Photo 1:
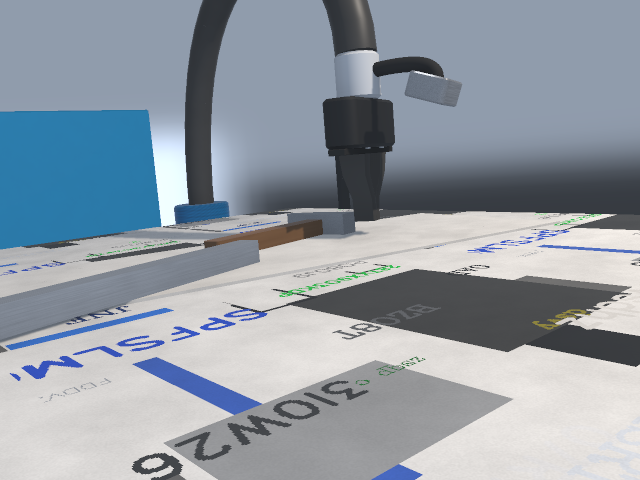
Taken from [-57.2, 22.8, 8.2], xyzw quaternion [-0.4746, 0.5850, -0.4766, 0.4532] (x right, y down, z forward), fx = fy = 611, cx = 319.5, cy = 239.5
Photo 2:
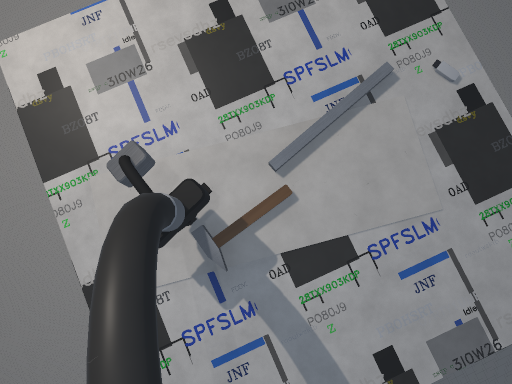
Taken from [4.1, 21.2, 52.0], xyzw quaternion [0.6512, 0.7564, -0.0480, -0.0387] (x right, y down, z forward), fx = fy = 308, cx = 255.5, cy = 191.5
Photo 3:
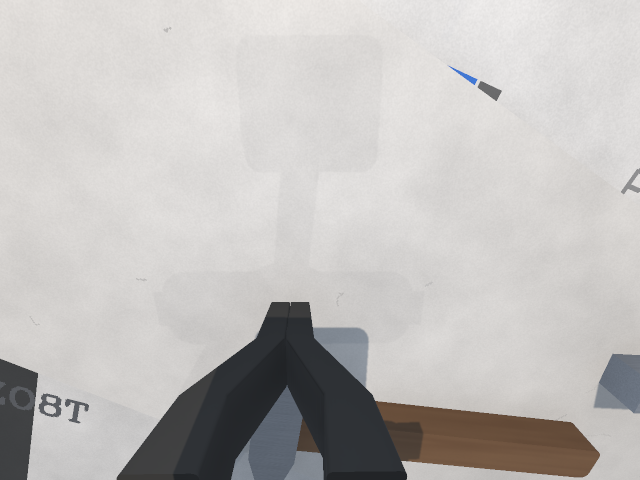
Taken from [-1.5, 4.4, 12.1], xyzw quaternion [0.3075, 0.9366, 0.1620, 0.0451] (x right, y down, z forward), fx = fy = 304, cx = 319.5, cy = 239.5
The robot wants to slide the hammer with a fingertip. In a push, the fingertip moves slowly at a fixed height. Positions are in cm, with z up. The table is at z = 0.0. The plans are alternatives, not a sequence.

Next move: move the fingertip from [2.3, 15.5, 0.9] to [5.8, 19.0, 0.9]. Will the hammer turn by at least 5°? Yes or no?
Yes

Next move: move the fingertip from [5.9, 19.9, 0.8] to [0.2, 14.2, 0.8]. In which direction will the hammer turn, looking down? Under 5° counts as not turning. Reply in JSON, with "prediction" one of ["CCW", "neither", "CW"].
{"prediction": "CCW"}

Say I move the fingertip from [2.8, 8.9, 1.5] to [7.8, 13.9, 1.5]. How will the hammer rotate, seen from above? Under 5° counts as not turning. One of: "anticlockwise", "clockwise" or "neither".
anticlockwise

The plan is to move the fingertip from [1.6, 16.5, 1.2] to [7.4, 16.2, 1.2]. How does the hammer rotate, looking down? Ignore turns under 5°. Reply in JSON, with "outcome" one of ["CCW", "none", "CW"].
{"outcome": "CW"}

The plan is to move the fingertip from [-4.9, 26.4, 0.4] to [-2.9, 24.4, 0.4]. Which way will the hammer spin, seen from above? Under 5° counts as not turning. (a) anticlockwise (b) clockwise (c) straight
c
